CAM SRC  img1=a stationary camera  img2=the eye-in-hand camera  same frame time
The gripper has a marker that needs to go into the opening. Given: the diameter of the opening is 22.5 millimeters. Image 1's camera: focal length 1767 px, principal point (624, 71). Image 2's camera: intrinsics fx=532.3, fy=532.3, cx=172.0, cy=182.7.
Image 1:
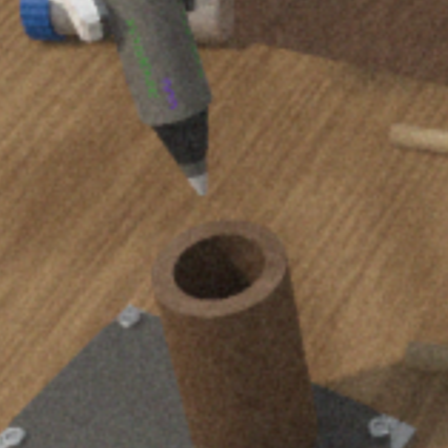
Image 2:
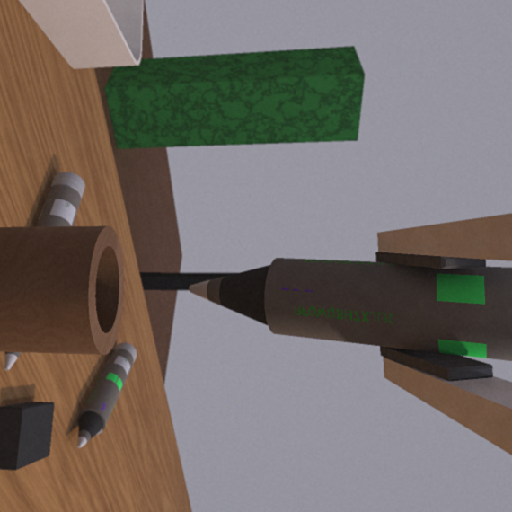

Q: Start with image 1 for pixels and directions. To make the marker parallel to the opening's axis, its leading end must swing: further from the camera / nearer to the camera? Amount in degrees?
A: further, 20°
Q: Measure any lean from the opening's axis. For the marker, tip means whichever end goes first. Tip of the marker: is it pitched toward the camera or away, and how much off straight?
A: Toward, 20°
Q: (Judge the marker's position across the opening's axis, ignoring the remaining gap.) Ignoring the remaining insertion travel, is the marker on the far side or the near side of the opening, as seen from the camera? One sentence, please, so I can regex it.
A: It is on the far side.
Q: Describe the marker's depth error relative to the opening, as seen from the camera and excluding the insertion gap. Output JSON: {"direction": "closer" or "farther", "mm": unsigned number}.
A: {"direction": "farther", "mm": 2.6}
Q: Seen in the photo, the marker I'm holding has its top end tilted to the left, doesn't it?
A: Yes
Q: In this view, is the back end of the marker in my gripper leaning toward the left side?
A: Yes
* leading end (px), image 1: (203, 193)
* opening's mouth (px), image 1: (219, 266)
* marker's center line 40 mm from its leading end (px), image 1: (154, 39)
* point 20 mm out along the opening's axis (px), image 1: (206, 207)
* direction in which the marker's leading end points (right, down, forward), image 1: [0.19, 0.91, 0.37]
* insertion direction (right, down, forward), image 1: [0.01, 0.77, 0.64]
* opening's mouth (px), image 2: (108, 288)
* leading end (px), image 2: (190, 288)
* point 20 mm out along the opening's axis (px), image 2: (183, 289)
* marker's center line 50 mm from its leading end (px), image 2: (406, 305)
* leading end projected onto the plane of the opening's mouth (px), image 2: (105, 288)
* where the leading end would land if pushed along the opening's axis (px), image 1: (217, 259)
